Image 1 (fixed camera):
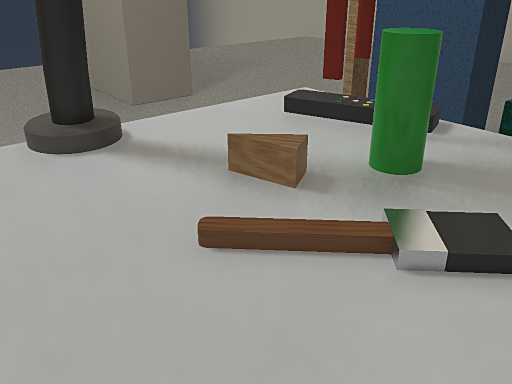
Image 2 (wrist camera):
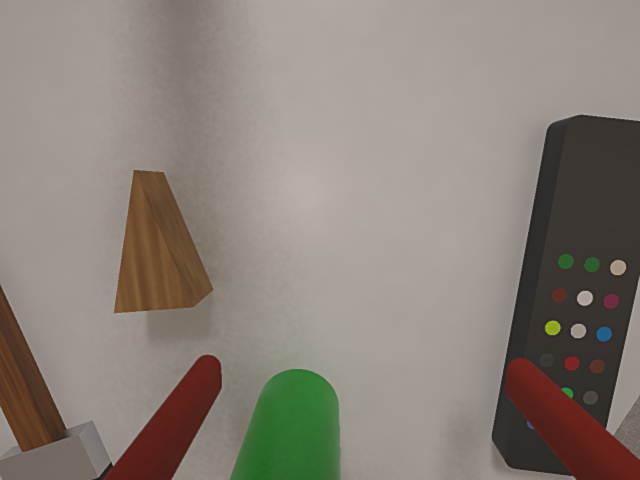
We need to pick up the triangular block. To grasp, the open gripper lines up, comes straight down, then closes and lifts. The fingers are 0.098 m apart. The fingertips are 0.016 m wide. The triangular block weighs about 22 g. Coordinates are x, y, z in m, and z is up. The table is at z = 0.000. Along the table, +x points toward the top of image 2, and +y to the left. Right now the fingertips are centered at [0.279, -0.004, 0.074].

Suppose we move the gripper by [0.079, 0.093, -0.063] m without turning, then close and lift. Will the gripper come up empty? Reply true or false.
true
